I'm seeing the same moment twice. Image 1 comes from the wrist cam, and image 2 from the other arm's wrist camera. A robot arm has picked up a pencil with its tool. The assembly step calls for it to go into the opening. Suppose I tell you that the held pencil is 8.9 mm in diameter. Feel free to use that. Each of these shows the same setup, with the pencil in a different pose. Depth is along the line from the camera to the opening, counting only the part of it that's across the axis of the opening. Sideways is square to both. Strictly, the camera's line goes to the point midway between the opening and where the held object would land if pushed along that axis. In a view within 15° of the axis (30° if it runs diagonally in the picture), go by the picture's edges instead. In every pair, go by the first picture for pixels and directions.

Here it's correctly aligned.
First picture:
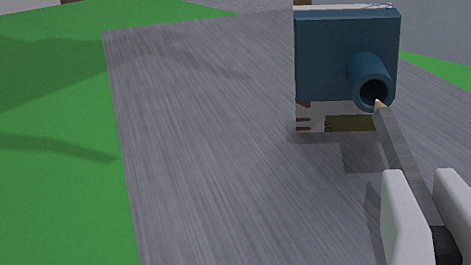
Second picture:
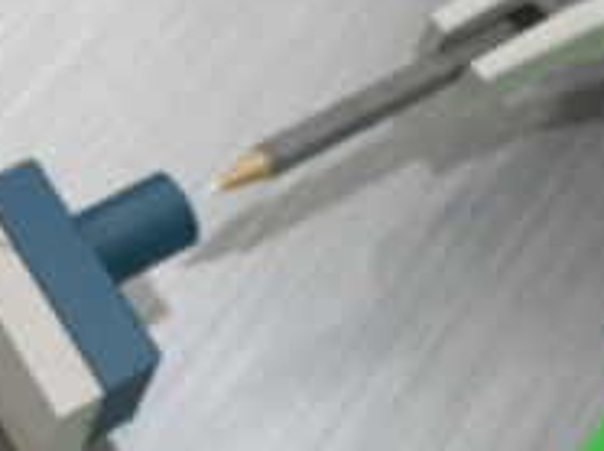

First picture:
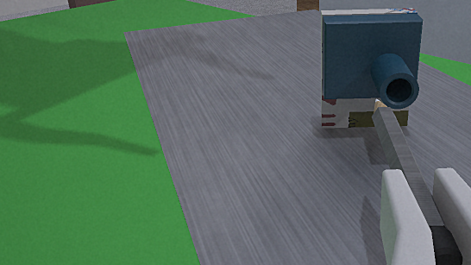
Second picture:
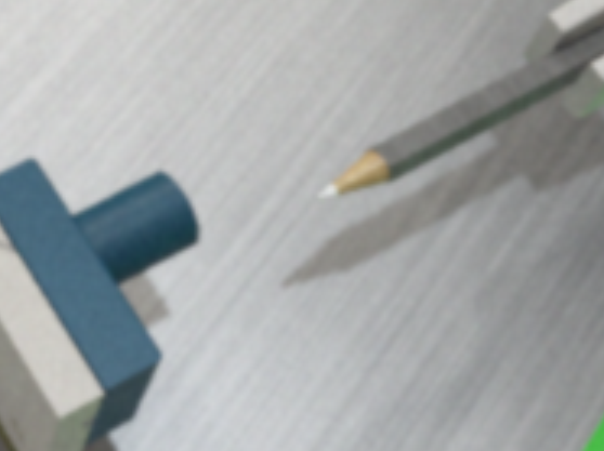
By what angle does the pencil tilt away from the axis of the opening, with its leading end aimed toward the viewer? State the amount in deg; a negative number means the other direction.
0
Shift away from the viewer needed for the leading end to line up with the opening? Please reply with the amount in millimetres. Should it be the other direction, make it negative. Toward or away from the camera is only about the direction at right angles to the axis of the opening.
12.8
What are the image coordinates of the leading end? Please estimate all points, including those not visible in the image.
(376, 99)
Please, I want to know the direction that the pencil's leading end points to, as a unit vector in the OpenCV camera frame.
[-0.01, -0.44, 0.90]

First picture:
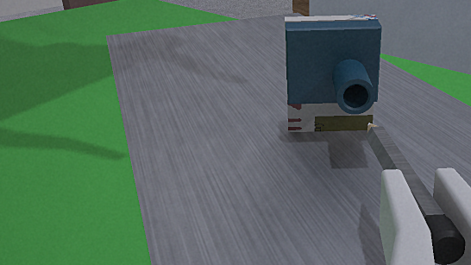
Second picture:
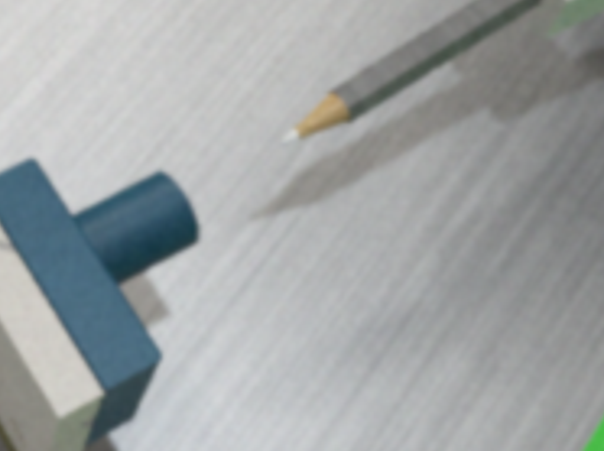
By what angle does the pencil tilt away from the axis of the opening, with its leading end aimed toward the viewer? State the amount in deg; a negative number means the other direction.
-8
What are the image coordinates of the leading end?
(369, 124)
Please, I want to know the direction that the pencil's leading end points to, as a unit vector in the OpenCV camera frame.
[-0.04, -0.30, 0.95]

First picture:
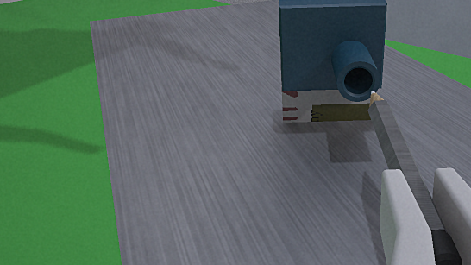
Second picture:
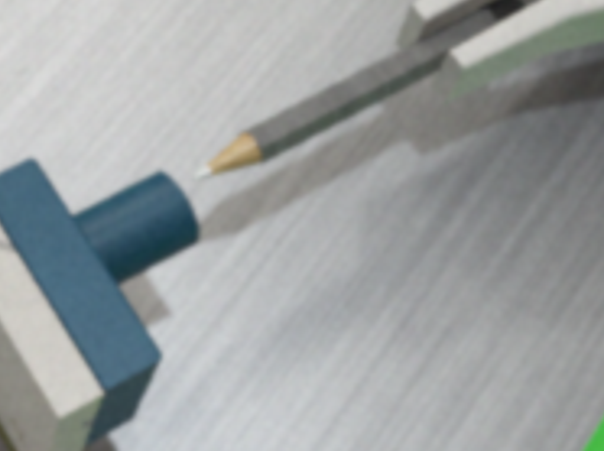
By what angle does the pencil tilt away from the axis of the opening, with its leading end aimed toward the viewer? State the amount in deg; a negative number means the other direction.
3
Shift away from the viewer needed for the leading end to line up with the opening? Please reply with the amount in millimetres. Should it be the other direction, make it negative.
-2.7
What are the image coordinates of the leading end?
(372, 91)
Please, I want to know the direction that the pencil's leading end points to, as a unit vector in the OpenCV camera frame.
[-0.04, -0.49, 0.87]
